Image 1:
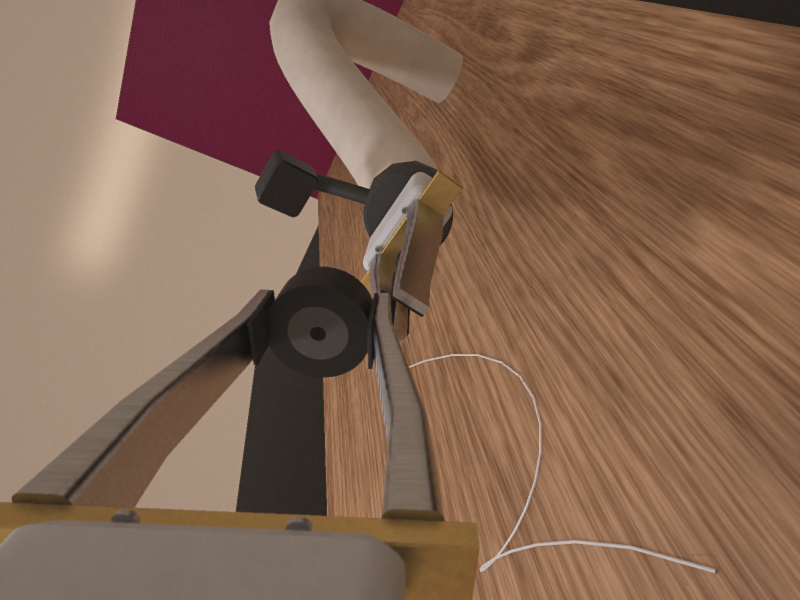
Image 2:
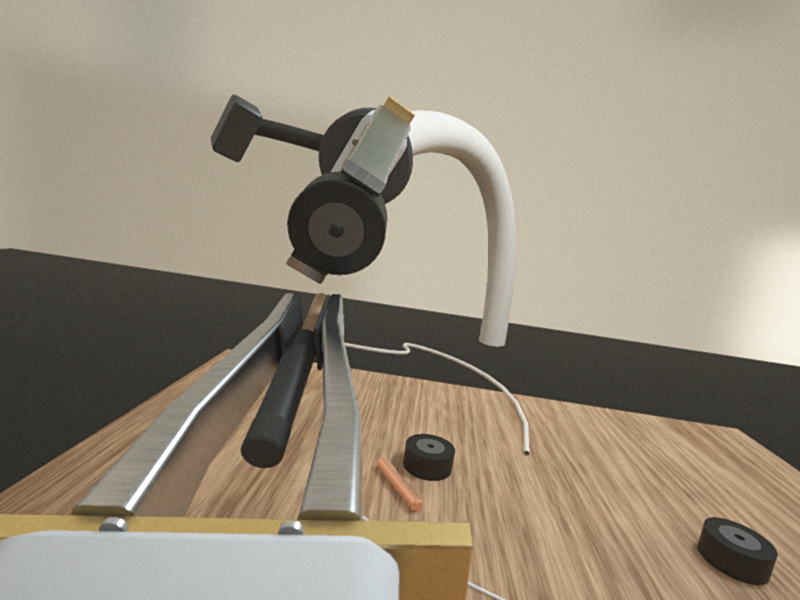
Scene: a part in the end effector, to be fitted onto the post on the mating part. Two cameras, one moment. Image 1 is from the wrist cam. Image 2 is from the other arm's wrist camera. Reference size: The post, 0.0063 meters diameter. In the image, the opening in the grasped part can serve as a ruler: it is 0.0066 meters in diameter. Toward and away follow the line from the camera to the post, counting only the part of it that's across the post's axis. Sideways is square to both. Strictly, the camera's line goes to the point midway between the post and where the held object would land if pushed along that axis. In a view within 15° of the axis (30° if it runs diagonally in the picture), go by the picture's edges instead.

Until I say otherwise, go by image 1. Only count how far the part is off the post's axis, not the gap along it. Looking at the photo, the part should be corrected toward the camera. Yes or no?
No
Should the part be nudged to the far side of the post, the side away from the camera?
Yes
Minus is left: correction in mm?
33.7 mm
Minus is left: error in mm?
-33.7 mm
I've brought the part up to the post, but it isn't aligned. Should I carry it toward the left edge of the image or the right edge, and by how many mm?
The right edge, 33.7 mm
